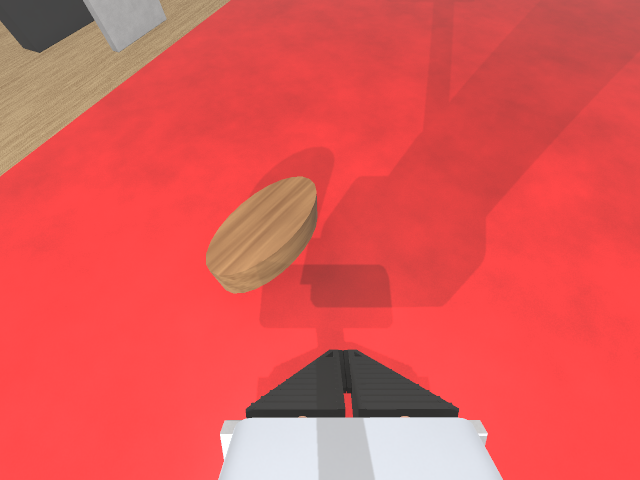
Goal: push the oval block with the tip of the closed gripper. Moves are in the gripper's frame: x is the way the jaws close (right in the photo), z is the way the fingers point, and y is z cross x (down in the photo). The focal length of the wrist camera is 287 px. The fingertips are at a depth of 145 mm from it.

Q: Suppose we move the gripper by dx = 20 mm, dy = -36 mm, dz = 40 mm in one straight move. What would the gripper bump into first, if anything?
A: Nothing
